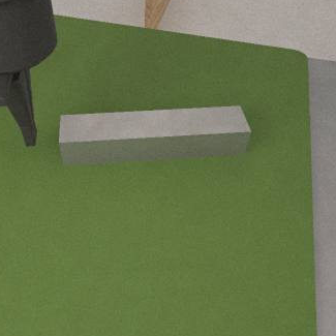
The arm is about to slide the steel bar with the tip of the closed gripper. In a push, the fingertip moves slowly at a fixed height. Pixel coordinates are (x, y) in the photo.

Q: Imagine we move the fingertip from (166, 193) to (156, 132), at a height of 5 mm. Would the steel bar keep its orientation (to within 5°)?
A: No
